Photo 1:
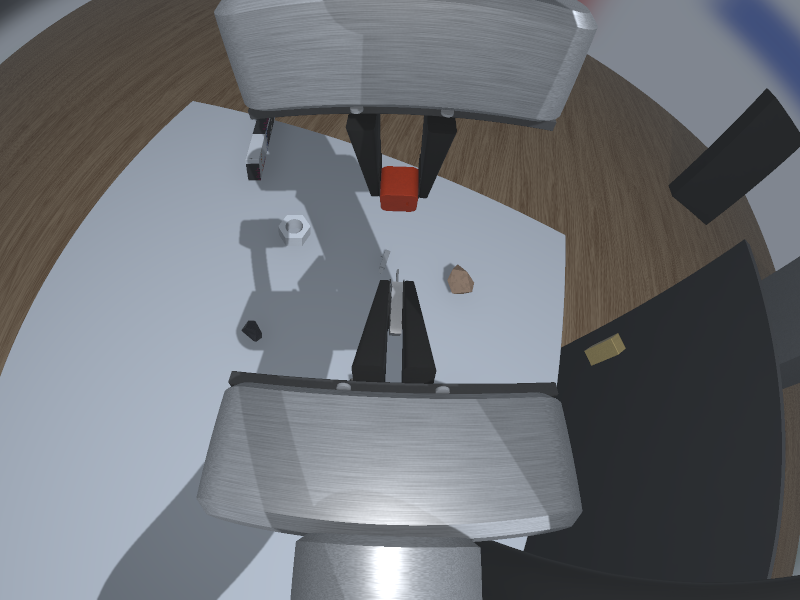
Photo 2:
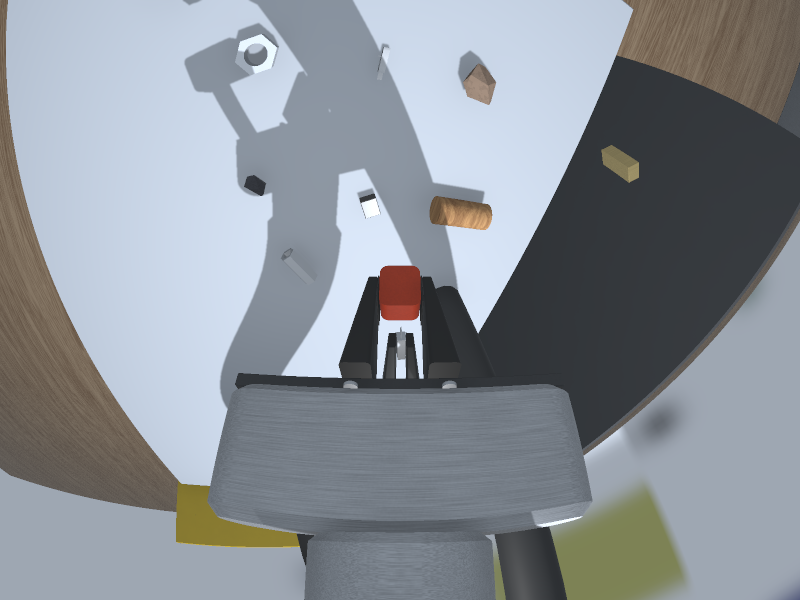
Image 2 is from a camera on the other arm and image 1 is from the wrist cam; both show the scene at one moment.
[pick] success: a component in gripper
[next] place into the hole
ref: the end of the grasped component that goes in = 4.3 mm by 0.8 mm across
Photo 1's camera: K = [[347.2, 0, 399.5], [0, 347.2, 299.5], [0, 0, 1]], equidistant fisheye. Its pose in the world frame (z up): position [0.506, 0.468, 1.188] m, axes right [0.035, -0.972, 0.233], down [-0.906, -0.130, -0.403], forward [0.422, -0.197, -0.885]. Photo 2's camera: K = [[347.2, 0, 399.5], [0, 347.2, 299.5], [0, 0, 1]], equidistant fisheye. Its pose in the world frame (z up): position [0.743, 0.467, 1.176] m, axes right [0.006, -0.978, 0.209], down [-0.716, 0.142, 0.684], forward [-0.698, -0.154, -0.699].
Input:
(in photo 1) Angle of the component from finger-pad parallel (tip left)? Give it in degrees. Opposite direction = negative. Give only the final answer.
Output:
0
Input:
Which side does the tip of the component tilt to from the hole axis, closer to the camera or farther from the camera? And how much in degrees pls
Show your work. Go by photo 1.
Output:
If it were straight, the component would be seen about 77° from end-on
It's seen about 67° from end-on
Its back end leans 77 - 67 = 10° closer to the camera, so its tip points farther from the camera
Answer: 10° farther
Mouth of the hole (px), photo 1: (407, 203)
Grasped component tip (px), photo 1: (397, 270)
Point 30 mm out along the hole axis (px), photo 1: (405, 261)
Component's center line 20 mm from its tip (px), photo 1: (395, 310)
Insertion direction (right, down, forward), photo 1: [0.04, -0.99, 0.13]
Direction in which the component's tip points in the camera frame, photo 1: [0.03, -0.95, 0.31]
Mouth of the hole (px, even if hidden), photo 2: (408, 302)
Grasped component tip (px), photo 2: (401, 329)
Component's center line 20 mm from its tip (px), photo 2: (400, 347)
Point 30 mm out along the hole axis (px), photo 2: (407, 326)
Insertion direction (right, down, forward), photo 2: [0.00, -0.48, -0.88]
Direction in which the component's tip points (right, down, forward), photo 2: [0.00, -0.63, -0.78]
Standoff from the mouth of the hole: 34.7 mm
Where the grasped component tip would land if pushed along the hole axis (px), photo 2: (401, 301)
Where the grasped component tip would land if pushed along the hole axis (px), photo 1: (400, 203)
